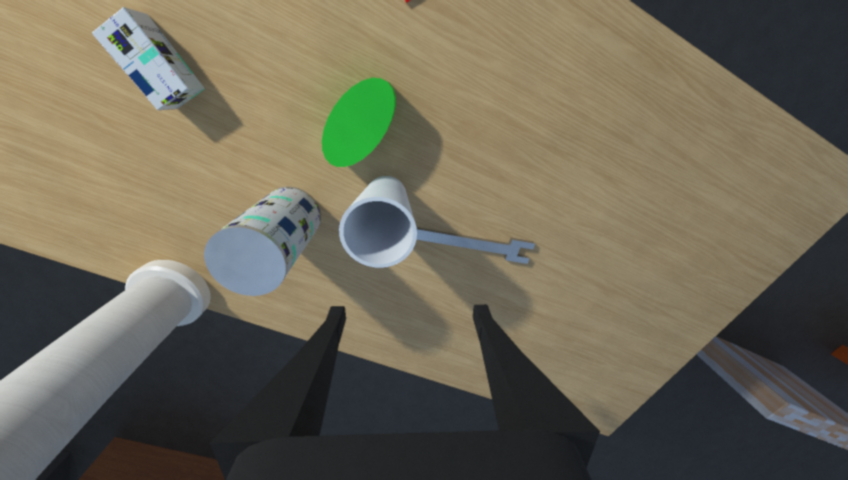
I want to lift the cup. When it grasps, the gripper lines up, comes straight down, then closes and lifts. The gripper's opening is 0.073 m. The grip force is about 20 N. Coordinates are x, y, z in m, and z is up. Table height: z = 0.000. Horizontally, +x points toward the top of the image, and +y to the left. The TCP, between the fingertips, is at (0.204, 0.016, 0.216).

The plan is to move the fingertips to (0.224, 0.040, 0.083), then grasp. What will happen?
It's held firmly, and lifts cleanly.

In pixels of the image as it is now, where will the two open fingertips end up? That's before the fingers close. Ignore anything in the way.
(343, 205) and (423, 205)

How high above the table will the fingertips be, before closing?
0.083 m

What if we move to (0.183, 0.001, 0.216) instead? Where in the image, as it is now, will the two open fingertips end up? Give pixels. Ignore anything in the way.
(375, 340) and (495, 338)

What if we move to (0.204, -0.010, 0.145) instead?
(396, 254) and (489, 254)

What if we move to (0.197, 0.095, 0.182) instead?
(235, 292) and (346, 291)

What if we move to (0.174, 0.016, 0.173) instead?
(360, 308) and (459, 307)
